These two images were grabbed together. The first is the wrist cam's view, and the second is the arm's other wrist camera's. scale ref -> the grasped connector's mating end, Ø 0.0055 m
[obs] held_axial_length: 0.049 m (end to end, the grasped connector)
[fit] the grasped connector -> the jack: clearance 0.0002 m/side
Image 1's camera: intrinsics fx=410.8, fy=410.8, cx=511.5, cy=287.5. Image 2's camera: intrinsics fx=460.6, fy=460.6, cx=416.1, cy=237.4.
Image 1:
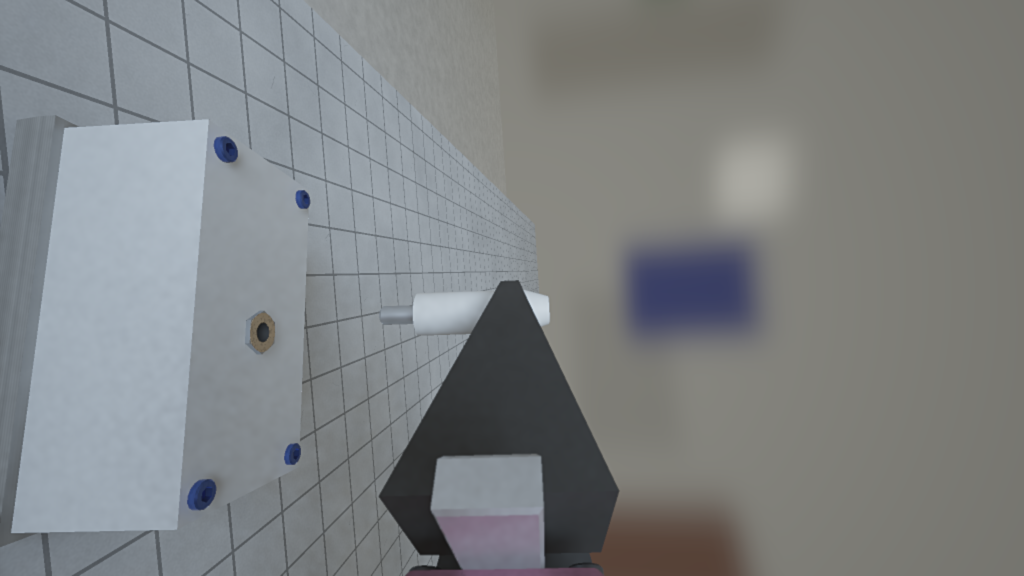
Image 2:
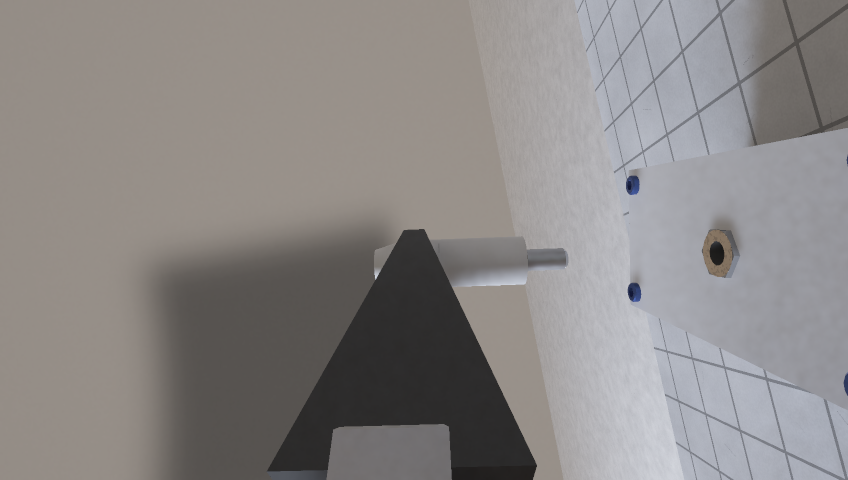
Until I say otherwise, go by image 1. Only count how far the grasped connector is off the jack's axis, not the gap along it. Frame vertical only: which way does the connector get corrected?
Toward the bottom
